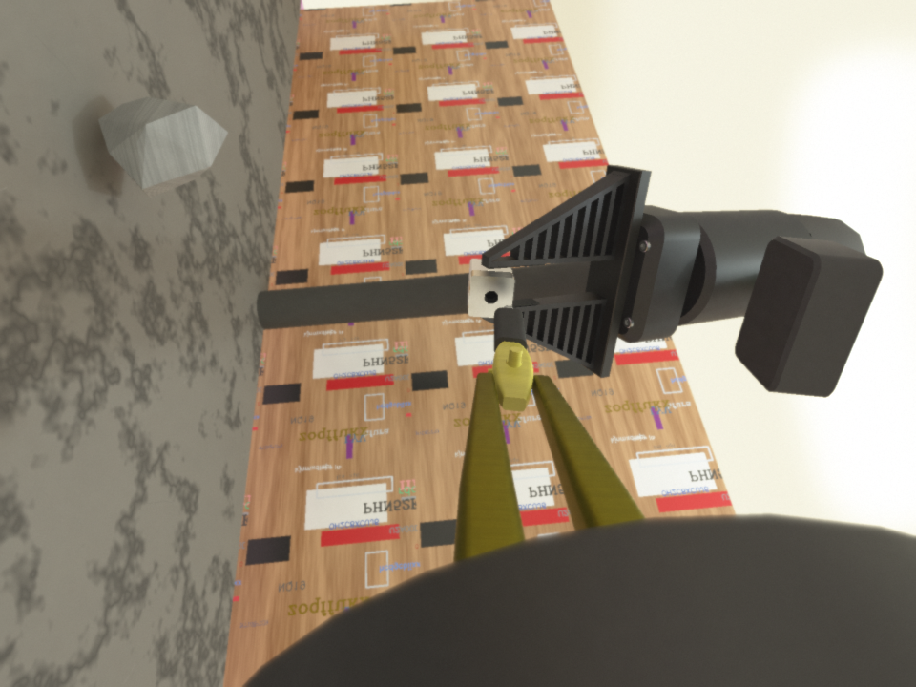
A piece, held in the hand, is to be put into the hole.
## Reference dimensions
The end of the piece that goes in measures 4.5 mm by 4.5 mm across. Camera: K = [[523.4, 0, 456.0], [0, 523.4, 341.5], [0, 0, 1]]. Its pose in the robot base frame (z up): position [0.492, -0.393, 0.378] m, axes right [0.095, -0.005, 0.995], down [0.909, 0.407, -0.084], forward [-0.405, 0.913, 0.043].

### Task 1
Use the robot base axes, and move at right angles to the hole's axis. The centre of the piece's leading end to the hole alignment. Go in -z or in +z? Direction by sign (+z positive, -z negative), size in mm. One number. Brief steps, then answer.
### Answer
Move right ≈ -5.0 mm, along [-0.04, -0.17, 0.99]
Move away from the camera ≈ -2.6 mm, along [0.67, 0.72, 0.15]
z: -5.0 × 0.99 + -2.6 × 0.15 = -5.3 mm
So: -5.3

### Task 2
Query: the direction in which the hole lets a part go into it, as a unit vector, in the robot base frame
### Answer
[-0.74, 0.67, 0.08]

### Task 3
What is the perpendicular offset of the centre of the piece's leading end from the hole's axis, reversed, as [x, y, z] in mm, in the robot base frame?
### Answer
[-1.6, -1.0, -5.3]

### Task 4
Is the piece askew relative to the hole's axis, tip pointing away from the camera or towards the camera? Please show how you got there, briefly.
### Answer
If it were straight, the piece would be seen about 21° from end-on
It's seen about 20° from end-on
Its back end leans 21 - 20 = 1° towards the camera, so its tip points away from the camera
So: Away

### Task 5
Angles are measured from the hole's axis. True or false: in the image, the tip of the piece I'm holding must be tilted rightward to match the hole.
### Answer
False

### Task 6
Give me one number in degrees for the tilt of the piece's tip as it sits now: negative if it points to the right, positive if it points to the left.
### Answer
-3°

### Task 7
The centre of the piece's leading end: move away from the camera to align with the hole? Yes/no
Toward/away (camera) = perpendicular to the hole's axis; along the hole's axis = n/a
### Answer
No

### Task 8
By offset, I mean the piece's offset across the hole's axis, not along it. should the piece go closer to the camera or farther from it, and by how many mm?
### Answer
closer to the camera, 2.6 mm

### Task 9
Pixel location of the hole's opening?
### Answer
[491, 297]

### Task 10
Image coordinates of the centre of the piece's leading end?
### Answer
[507, 310]

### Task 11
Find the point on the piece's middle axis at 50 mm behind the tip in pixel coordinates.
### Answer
[512, 372]

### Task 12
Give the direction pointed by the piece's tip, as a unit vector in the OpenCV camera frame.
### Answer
[0.07, -0.39, 0.92]

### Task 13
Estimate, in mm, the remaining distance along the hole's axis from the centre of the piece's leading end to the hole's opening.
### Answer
10.2 mm

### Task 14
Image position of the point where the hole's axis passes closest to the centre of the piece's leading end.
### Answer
[492, 306]

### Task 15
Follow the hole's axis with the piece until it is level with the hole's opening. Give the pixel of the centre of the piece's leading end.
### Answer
[505, 301]

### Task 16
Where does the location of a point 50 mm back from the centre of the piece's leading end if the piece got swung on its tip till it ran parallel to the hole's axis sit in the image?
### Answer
[522, 375]
